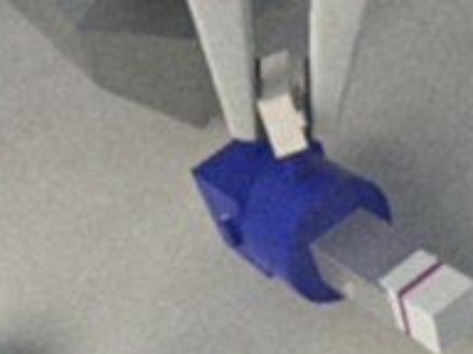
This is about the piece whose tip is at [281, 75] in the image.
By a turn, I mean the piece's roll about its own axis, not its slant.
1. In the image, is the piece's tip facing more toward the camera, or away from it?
Away
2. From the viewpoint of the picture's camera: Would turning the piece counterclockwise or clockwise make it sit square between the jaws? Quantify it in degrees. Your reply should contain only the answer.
Clockwise, 18°
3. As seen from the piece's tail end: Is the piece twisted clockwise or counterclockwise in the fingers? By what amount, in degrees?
Counterclockwise, 18°
